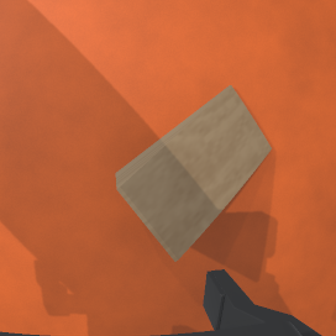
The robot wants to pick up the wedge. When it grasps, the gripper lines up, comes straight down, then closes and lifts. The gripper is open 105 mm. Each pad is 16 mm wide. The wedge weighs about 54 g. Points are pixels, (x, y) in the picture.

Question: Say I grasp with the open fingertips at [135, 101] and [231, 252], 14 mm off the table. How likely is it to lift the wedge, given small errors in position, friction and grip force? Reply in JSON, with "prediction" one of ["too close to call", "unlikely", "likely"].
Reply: {"prediction": "likely"}
